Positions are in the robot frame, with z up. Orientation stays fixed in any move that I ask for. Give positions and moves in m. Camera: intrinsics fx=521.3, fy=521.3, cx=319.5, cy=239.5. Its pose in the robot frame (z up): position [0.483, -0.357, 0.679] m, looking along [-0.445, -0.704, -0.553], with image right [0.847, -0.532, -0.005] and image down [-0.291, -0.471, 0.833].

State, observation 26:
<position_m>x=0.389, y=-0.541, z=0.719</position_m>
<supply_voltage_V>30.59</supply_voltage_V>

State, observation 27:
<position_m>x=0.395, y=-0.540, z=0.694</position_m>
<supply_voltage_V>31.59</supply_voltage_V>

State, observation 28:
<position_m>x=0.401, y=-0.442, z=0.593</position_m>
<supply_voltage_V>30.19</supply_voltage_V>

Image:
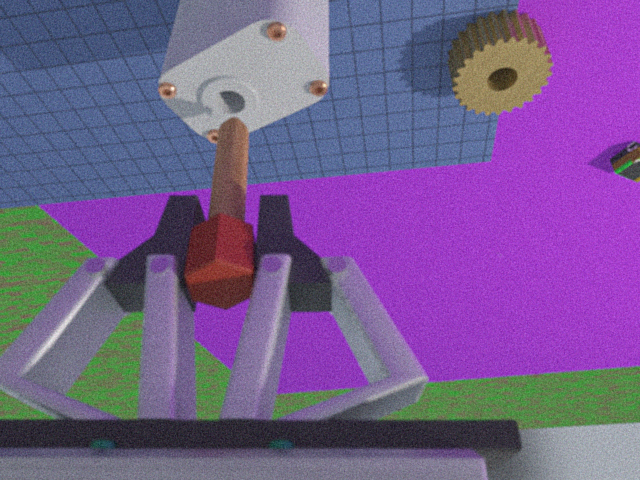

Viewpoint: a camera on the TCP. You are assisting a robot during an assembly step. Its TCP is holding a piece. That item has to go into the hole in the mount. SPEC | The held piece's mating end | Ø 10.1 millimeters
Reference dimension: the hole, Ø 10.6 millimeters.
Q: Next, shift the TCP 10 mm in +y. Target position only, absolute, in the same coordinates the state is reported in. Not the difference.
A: x=0.401, y=-0.432, z=0.593

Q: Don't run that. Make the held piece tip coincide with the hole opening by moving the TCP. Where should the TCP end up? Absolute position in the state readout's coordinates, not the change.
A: x=0.401, y=-0.439, z=0.585
